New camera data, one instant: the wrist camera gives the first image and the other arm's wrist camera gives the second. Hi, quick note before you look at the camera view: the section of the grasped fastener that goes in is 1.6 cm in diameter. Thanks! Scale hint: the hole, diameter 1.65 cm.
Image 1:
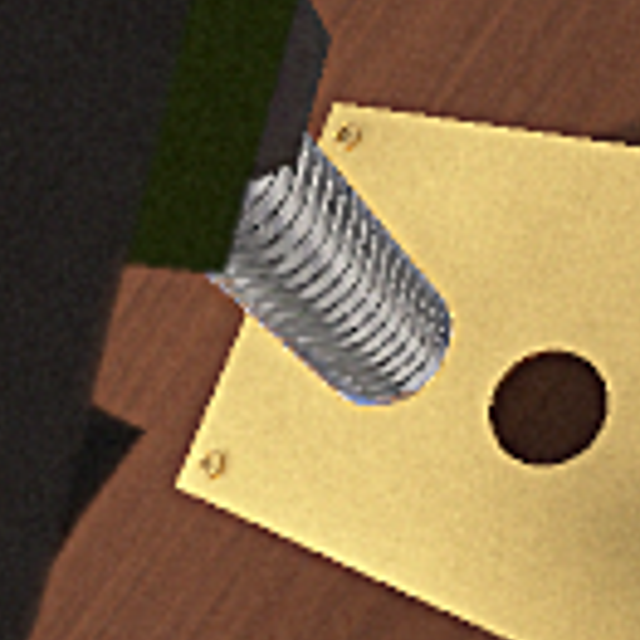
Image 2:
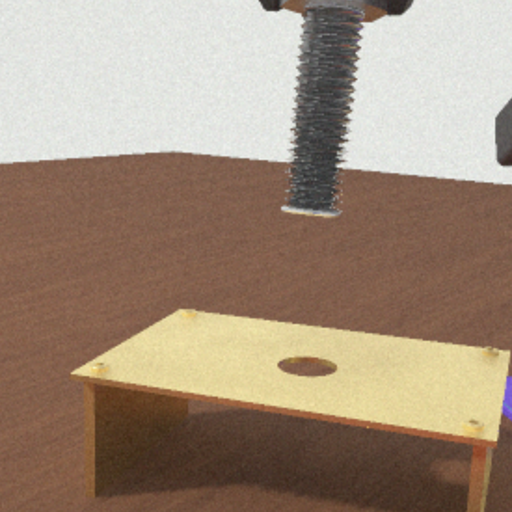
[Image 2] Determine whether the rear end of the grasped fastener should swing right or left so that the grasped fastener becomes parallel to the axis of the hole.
left
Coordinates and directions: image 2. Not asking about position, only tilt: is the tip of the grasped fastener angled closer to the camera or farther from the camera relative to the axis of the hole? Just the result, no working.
closer
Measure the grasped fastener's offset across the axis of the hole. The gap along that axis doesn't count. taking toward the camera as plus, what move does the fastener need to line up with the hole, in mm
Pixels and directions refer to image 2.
-4 mm
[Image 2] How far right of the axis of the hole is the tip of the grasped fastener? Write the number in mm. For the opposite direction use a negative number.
-1
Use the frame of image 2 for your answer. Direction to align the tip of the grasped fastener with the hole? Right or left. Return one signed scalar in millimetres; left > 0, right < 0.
-1
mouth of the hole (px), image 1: (546, 407)
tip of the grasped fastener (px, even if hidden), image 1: (386, 343)
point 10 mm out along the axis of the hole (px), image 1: (517, 387)
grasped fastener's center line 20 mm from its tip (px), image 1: (307, 260)
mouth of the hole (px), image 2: (307, 366)
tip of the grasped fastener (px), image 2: (310, 214)
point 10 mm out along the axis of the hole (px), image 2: (309, 330)
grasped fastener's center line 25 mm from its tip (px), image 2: (321, 115)
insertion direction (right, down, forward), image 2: [-0.04, 0.97, 0.23]
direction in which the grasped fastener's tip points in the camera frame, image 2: [-0.11, 0.99, 0.11]
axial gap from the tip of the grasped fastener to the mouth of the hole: 42 mm
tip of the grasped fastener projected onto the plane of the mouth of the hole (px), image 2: (302, 371)
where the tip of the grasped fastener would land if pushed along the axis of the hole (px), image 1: (533, 435)
